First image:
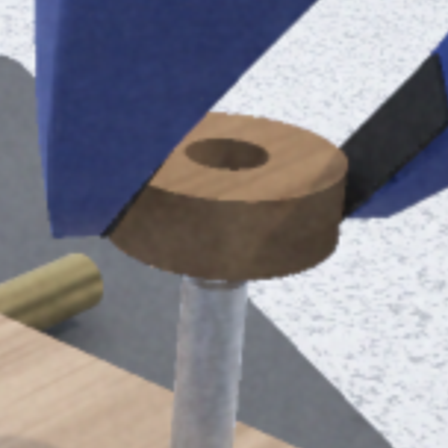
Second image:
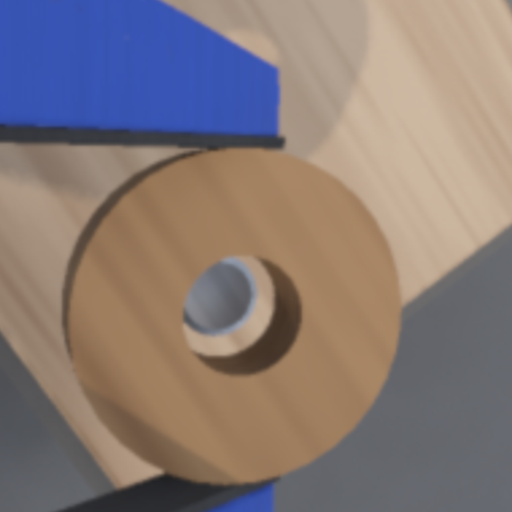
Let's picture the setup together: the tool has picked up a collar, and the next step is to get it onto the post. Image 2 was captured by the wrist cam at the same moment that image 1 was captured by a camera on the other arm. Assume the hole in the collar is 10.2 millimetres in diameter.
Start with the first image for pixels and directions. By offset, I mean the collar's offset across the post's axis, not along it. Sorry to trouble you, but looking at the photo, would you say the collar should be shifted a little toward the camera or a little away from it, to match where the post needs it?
away
